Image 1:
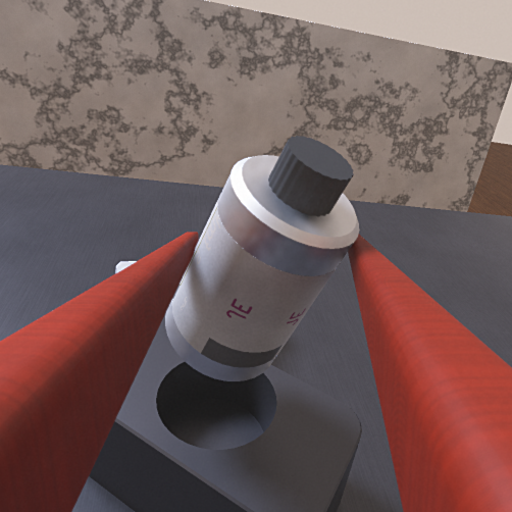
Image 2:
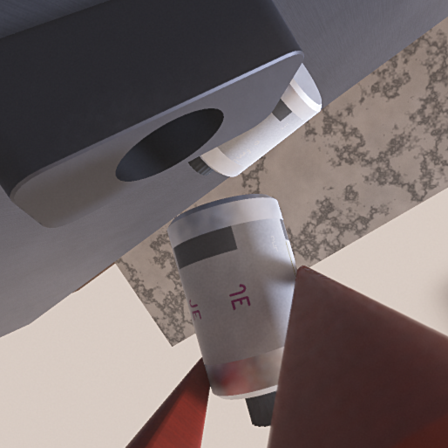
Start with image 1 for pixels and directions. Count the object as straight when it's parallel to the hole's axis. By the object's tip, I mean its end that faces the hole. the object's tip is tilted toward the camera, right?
no

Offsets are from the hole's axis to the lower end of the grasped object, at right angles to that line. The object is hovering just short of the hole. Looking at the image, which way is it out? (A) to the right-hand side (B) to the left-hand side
B

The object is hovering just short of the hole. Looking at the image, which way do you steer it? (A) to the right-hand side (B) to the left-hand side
A

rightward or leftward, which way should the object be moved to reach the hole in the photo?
rightward

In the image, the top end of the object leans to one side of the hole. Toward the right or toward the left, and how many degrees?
Toward the right, 15°

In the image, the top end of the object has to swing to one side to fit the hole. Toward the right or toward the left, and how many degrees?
Toward the left, 15°
